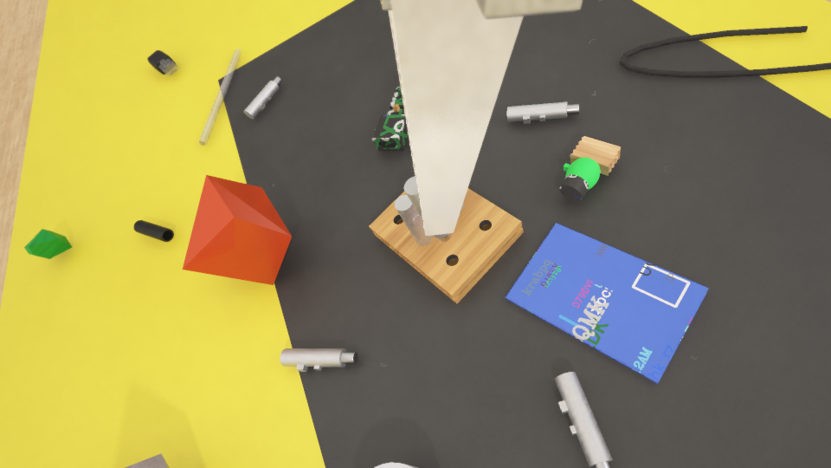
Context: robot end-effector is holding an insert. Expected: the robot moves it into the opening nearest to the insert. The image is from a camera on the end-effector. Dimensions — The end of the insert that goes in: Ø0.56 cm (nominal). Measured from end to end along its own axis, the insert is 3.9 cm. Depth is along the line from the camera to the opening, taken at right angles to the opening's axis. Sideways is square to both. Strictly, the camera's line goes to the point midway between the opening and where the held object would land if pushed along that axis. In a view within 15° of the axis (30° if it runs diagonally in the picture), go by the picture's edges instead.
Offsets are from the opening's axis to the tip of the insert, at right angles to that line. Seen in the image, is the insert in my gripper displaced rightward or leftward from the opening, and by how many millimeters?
Rightward, 2 mm

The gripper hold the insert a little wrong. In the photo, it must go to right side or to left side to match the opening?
Left side

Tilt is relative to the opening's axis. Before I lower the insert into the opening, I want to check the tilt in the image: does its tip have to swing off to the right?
No

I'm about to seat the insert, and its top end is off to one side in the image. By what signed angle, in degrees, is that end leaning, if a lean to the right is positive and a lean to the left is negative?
-2°
